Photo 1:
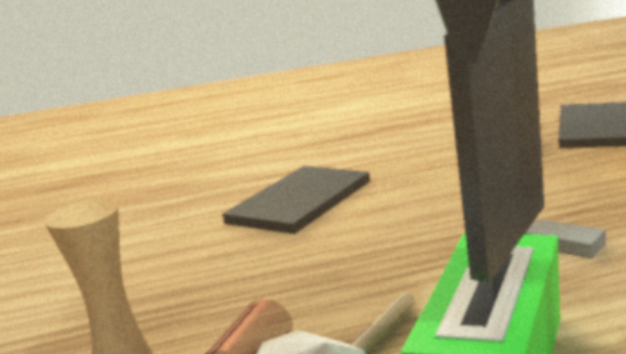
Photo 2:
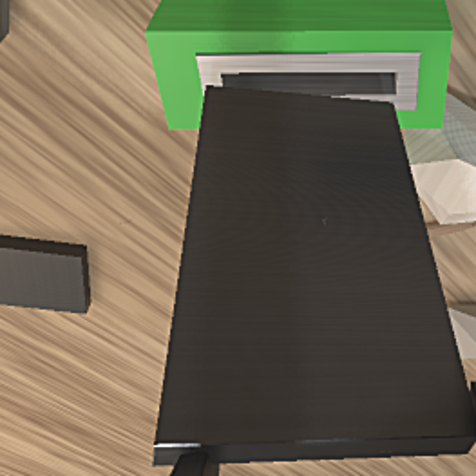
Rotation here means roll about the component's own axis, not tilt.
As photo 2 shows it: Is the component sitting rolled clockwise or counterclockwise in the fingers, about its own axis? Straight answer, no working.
clockwise

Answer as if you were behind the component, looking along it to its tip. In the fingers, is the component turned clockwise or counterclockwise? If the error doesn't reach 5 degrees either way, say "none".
clockwise
